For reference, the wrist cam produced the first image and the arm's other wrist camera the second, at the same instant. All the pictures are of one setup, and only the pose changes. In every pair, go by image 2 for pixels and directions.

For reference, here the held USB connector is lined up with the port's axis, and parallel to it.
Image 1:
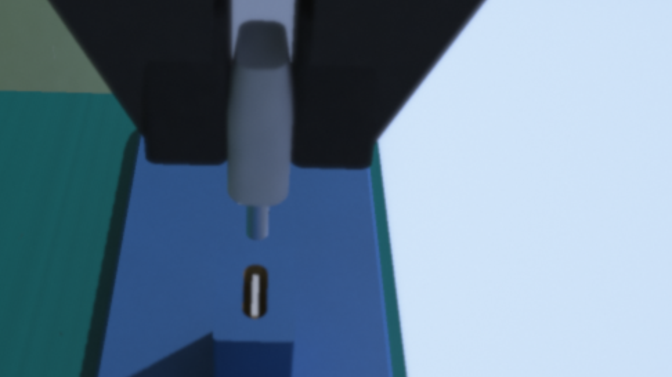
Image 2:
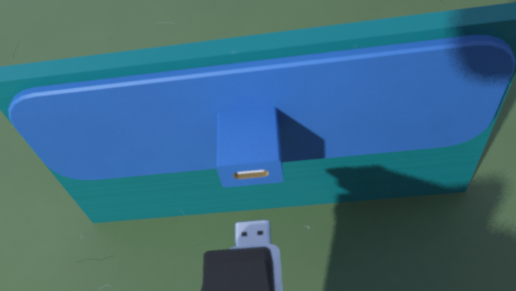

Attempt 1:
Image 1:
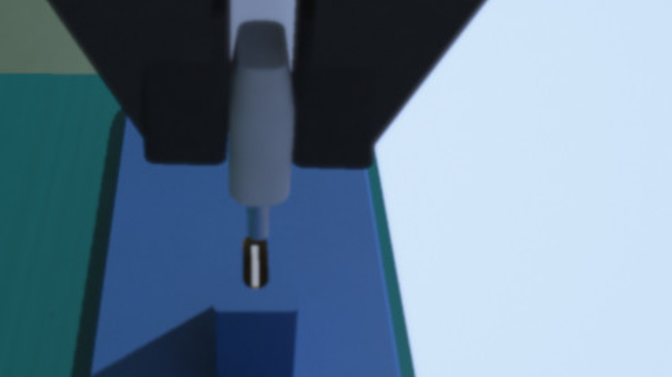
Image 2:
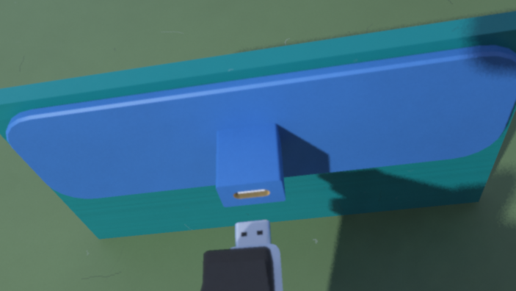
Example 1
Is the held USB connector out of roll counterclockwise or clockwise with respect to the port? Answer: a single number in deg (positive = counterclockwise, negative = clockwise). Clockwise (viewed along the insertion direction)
0
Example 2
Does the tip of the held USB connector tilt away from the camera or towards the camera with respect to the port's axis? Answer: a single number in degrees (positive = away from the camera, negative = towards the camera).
0
